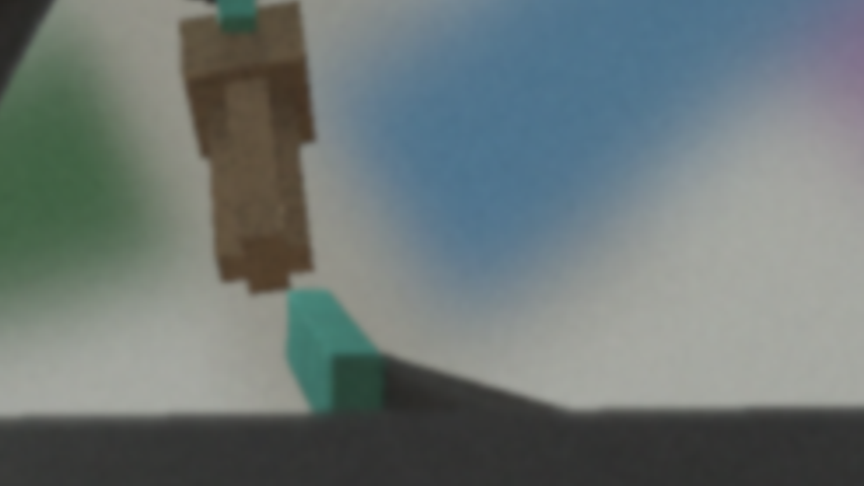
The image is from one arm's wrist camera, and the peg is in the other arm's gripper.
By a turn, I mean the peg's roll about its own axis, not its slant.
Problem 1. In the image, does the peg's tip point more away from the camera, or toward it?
toward
